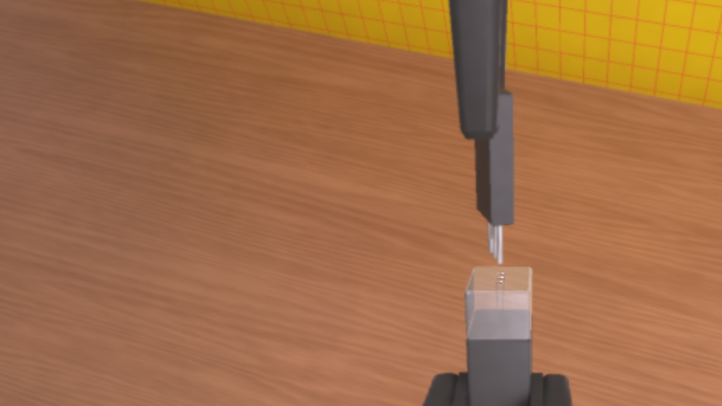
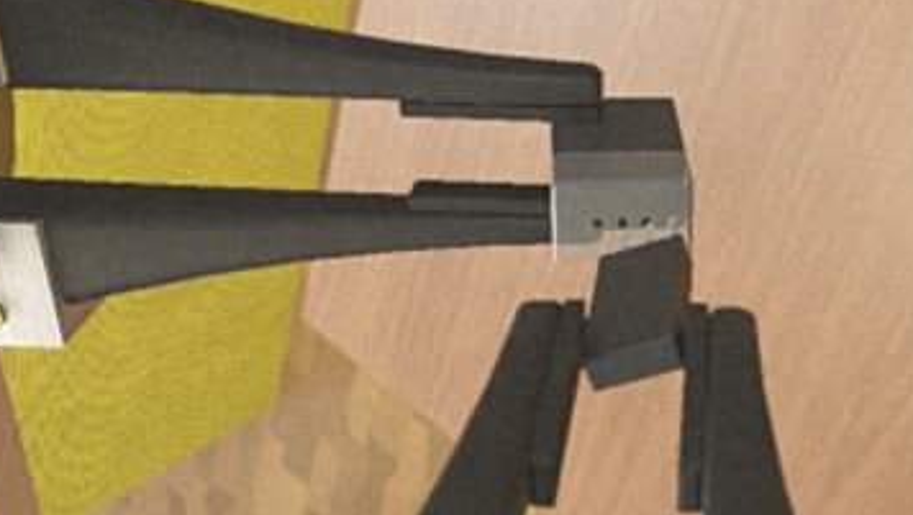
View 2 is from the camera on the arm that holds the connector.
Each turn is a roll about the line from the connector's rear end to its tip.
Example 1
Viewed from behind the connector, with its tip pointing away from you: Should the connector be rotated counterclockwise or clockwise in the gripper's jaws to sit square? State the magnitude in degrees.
19.9° clockwise

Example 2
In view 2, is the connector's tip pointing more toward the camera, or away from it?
Away
